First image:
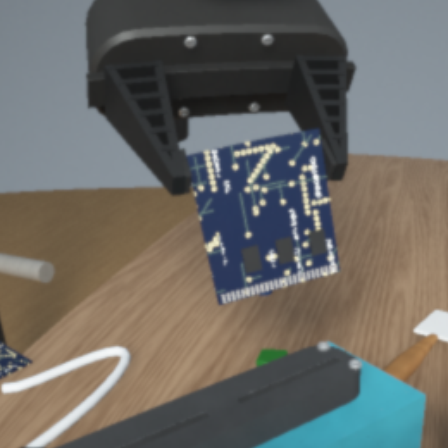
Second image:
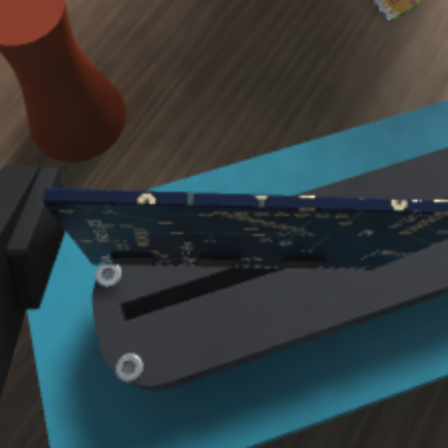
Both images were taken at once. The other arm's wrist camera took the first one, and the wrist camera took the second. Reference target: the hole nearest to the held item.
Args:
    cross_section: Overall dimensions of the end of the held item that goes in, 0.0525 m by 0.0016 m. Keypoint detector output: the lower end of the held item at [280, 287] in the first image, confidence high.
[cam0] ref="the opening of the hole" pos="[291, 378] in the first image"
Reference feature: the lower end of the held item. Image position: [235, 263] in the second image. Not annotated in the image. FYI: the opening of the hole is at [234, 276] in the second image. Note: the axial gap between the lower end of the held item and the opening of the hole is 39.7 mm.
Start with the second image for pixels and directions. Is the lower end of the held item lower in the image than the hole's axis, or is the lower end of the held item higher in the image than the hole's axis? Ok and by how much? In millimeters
lower, 6.2 mm
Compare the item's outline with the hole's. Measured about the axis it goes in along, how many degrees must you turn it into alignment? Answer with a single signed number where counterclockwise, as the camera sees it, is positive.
+18 degrees
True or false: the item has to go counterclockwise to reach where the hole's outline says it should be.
True.
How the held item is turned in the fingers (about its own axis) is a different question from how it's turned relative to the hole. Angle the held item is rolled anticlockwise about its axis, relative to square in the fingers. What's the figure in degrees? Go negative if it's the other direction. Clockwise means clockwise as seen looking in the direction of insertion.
-1
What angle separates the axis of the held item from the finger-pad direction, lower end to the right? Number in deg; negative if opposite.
-8
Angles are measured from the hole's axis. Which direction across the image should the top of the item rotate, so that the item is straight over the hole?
Left
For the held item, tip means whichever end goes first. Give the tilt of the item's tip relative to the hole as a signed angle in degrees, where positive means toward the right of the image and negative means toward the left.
-7°
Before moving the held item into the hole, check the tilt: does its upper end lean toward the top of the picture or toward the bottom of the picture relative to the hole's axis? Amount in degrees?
down, 7°
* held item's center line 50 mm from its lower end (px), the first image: [258, 166]
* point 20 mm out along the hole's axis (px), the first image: [290, 336]
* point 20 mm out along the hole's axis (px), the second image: [231, 256]
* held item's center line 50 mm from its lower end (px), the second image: [271, 217]
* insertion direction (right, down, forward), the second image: [-0.02, 0.46, 0.89]
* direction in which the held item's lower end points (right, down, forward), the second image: [-0.14, 0.35, 0.93]
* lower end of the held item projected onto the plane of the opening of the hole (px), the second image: [241, 303]
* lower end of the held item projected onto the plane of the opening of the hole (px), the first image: [283, 372]
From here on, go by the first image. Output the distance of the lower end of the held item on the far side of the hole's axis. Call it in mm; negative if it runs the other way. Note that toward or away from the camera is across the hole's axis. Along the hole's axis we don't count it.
5.3
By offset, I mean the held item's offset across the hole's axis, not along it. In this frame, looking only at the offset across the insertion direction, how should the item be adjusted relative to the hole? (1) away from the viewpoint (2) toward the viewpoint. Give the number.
2
